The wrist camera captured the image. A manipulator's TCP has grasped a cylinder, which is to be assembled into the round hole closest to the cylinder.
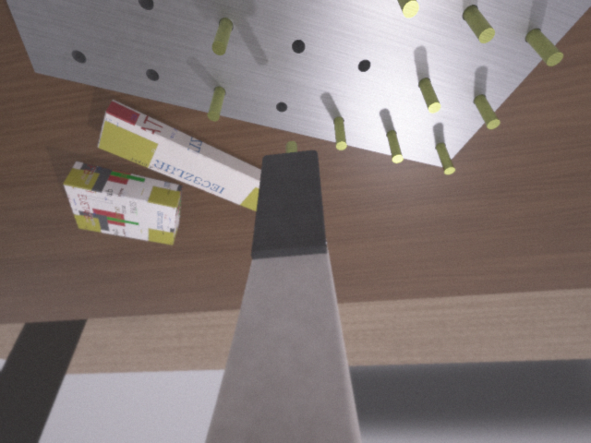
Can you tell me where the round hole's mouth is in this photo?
(281, 107)
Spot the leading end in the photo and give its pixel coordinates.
(291, 146)
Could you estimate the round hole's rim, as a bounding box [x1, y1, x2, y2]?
[275, 102, 287, 112]
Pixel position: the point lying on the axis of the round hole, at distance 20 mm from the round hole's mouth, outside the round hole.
(279, 138)
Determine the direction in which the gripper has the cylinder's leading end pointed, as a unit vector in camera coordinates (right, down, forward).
[0.01, -0.67, 0.74]
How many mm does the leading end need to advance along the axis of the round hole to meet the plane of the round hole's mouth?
25.4 mm
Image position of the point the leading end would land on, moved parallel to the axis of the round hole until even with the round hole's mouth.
(292, 105)
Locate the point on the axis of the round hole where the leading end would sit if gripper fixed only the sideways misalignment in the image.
(279, 147)
